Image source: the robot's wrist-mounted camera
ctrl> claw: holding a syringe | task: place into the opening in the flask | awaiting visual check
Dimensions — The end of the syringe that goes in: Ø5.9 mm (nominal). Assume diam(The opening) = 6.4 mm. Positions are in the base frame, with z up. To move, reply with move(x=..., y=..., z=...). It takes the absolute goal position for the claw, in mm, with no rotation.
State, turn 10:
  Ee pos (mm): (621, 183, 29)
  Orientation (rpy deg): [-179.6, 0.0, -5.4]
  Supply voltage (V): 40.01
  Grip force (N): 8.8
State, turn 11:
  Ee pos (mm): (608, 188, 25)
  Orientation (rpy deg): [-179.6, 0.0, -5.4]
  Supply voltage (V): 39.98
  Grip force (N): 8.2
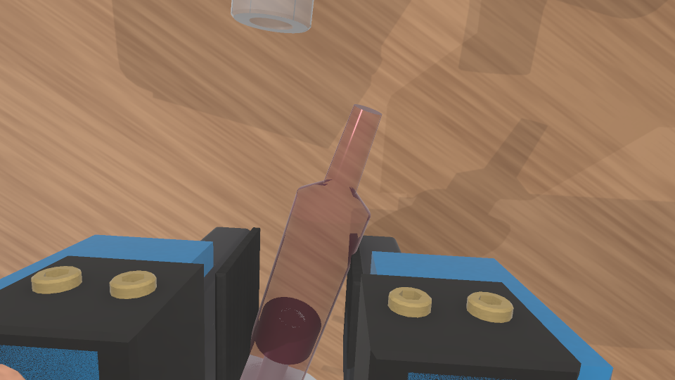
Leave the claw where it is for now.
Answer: move(x=608, y=188, z=25)

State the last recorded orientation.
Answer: [-179.6, 0.0, -5.4]

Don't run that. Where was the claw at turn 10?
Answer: (621, 183, 29)
